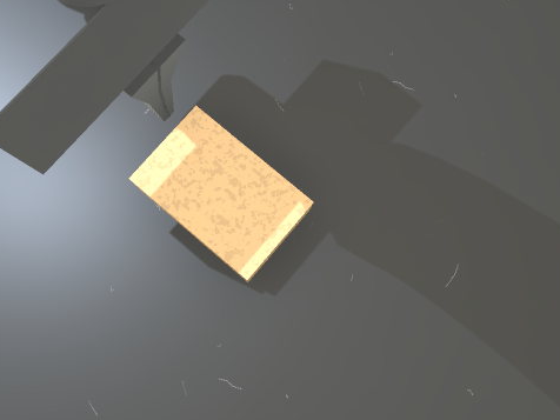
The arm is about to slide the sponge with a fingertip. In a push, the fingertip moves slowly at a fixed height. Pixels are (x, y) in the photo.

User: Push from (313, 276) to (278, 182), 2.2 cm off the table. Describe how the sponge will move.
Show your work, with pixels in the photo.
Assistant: In the photo, it goes mostly up.
The center of mass is at (222, 195).
The push's line passes right of the center of mass.
Pushing up, right of the center of mass, turns it counterclockwise.
Answer: It slides, and turns counterclockwise by about 20° (seen from above).
